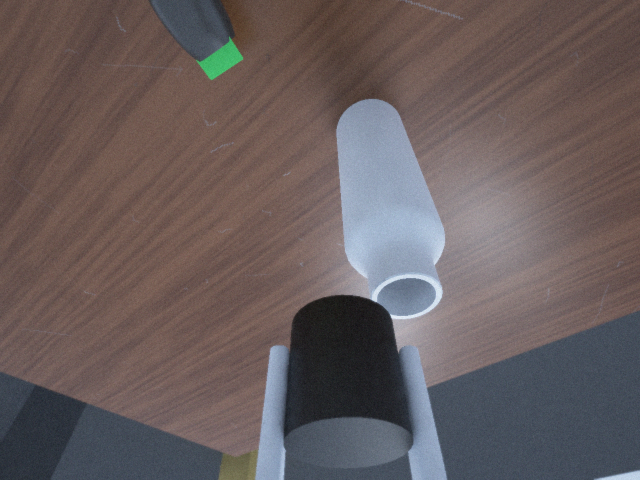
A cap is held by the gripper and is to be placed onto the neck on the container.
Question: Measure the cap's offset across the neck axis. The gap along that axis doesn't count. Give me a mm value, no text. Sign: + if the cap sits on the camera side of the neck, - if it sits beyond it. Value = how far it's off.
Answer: 7.4
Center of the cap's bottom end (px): (341, 326)
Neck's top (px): (406, 298)
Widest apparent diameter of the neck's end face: 73 px
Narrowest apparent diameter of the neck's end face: 46 px
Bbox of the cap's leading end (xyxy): [291, 293, 392, 354]
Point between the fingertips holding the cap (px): (343, 358)
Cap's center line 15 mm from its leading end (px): (345, 388)
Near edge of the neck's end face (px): (404, 273)
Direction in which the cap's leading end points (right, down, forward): [0.00, -0.66, 0.75]
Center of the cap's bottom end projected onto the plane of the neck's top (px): (339, 287)
